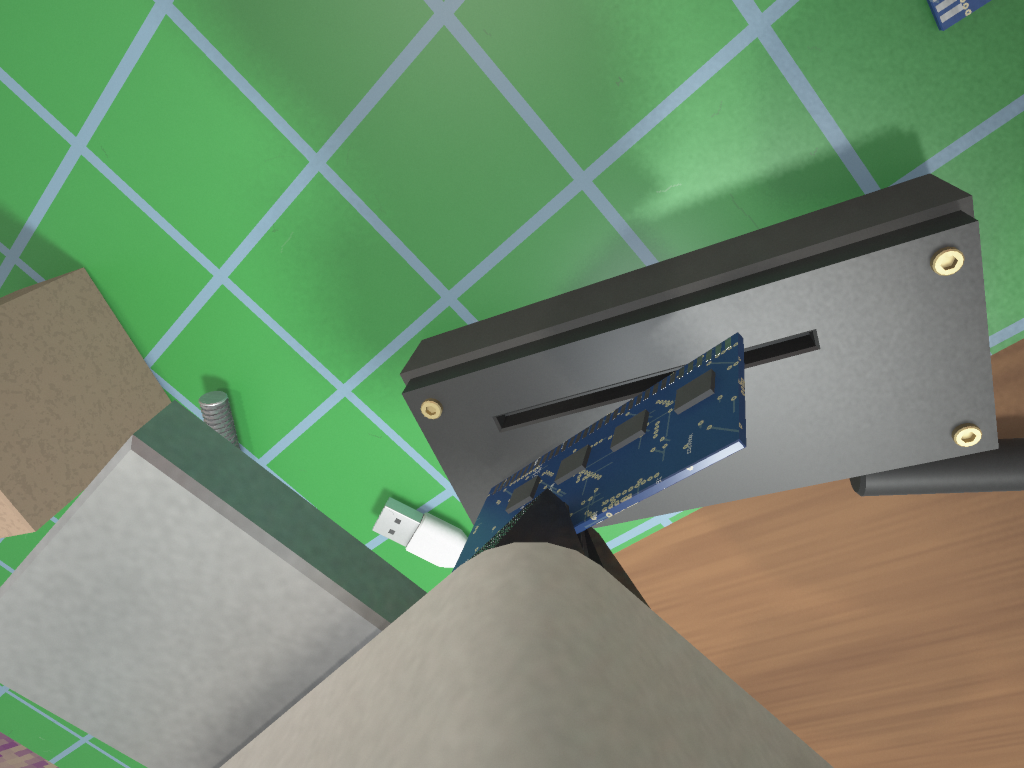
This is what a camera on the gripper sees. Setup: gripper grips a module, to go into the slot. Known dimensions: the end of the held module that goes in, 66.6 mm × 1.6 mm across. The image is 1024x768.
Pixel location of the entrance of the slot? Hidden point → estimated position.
(643, 385)
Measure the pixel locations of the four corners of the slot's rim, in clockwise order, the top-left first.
(495, 418), (813, 332), (816, 347), (501, 430)
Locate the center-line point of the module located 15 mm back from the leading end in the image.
(586, 468)
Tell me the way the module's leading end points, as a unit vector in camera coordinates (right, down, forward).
[0.28, -0.52, 0.81]
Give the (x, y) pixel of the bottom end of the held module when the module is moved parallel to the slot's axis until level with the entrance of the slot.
(601, 399)
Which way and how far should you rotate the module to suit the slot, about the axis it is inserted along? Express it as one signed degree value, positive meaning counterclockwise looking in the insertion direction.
-23°
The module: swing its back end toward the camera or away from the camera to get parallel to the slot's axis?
Toward
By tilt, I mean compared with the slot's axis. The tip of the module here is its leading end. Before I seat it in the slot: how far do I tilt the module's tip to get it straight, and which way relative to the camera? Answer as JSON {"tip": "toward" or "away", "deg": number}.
{"tip": "away", "deg": 2}
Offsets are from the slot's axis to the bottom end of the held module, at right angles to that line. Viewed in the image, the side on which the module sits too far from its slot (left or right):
Left
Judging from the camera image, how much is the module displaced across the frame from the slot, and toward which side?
9 mm toward the left
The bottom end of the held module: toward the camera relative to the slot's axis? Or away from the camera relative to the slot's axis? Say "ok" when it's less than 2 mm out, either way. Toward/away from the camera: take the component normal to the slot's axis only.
Away
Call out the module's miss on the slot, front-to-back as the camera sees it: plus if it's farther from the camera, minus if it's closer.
+4 mm
